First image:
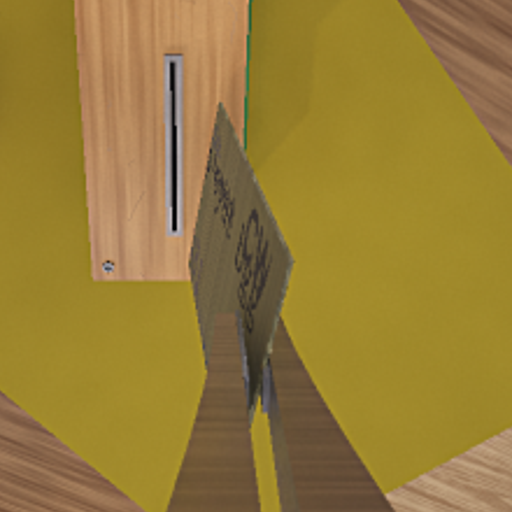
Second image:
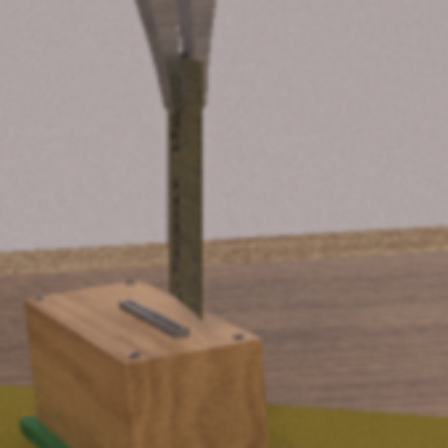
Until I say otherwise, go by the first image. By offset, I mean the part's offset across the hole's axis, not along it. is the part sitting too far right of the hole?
yes
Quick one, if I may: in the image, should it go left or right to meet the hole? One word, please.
left
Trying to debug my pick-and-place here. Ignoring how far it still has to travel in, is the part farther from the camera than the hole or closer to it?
Farther
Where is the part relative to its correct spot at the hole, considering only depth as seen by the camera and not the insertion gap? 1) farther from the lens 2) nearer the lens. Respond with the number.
1
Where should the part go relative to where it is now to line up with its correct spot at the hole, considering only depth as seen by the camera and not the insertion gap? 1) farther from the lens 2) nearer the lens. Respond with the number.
2
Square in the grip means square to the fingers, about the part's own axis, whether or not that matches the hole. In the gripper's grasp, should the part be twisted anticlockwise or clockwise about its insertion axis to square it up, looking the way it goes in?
Anticlockwise
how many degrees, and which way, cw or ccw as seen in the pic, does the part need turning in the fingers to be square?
9° ccw
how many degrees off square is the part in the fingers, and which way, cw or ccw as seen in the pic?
9° cw
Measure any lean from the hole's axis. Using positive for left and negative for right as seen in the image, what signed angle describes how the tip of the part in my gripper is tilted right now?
5°
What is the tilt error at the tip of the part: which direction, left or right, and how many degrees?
Left, 5°
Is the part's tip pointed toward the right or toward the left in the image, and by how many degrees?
Toward the left, 5°
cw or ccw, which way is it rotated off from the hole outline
cw
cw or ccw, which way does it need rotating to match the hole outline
ccw
